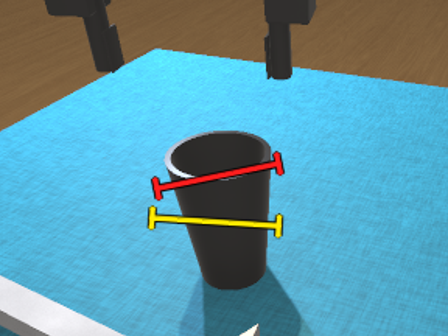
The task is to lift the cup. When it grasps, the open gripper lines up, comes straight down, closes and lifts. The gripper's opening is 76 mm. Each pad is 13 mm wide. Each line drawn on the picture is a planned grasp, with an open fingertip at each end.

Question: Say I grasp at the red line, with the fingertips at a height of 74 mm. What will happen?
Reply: It's held firmly, and lifts cleanly.
